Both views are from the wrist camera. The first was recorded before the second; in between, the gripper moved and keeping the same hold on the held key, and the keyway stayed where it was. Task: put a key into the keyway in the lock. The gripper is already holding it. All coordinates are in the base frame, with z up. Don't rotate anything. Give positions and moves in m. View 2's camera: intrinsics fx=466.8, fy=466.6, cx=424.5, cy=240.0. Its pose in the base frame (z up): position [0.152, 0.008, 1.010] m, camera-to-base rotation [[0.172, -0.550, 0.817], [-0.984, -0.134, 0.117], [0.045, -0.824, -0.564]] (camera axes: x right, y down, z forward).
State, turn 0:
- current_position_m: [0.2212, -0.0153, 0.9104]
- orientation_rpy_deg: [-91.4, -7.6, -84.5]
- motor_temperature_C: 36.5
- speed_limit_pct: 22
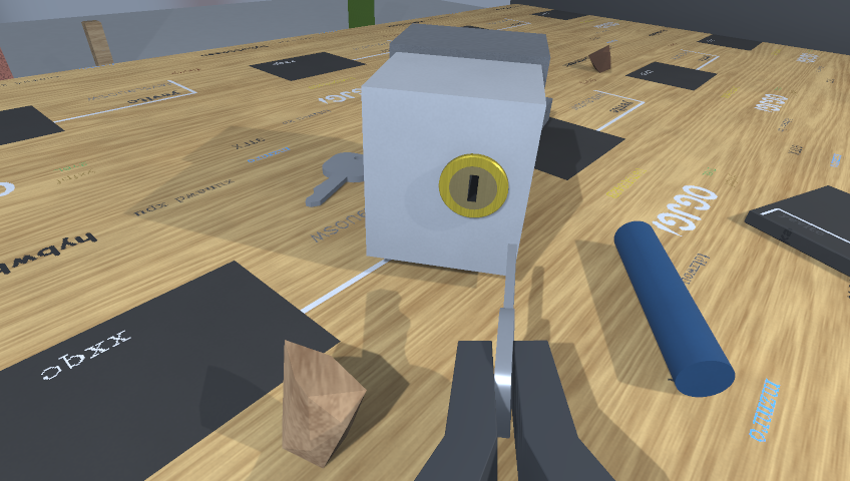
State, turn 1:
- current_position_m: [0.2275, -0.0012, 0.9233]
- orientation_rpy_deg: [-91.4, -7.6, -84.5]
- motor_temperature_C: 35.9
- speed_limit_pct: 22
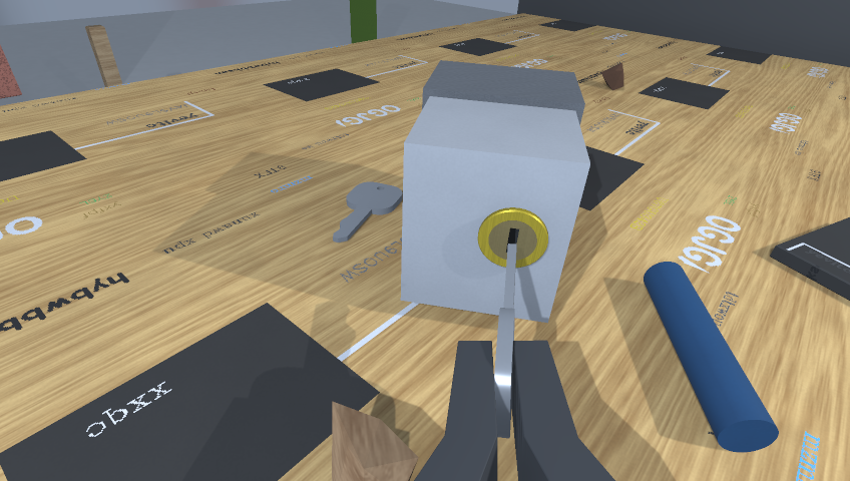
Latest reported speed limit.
22%
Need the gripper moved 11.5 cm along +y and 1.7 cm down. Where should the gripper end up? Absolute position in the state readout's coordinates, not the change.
[0.2275, 0.1138, 0.9063]
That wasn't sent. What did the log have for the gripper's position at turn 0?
[0.2212, -0.0153, 0.9104]
